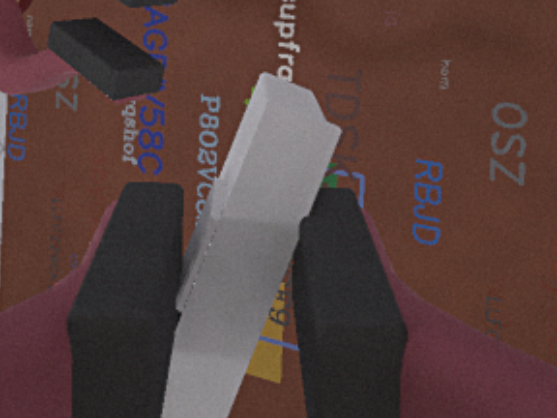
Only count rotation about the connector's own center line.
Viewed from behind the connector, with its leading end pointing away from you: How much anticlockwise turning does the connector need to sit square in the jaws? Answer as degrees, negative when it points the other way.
21

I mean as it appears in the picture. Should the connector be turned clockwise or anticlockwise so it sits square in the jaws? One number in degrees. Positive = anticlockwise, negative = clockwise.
21

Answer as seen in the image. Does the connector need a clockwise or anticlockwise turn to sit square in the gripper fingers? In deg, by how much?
21° anticlockwise

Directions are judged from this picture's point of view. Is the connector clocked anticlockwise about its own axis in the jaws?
no
